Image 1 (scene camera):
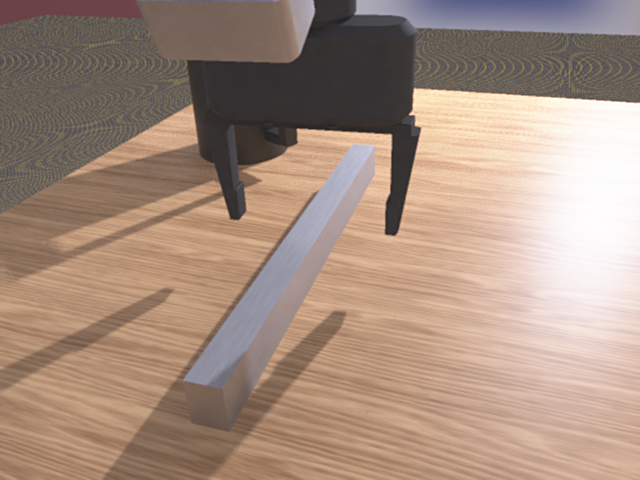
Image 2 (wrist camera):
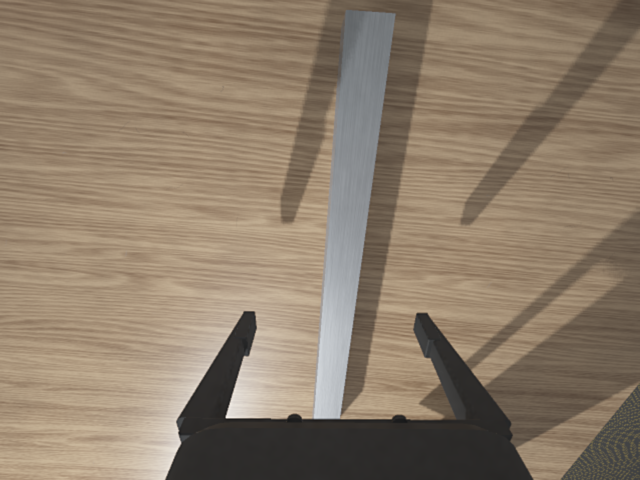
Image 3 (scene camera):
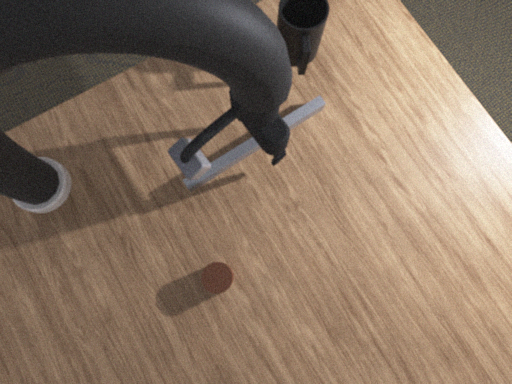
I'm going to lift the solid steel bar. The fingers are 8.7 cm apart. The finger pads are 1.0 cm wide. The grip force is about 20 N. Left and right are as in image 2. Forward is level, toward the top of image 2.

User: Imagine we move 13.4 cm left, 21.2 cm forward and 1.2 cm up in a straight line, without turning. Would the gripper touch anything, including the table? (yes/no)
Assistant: no
